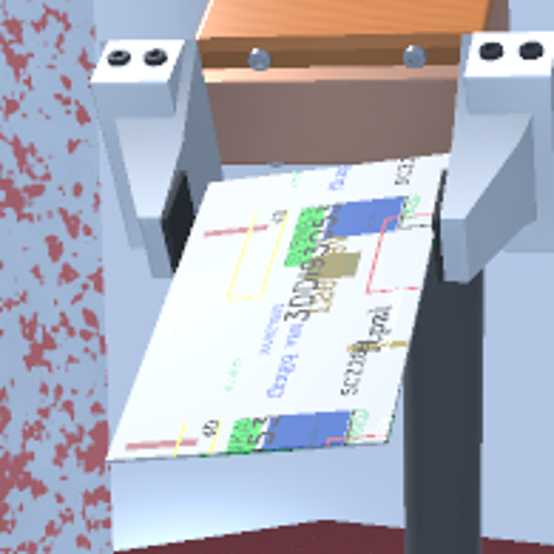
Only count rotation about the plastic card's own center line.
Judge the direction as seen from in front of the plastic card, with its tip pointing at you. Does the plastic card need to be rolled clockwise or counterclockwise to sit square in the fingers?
Clockwise

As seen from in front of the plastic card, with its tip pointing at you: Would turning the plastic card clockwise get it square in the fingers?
Yes

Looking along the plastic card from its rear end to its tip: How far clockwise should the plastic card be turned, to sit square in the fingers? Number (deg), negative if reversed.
-8

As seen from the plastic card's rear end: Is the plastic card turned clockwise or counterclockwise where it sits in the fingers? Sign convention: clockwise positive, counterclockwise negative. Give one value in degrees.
8
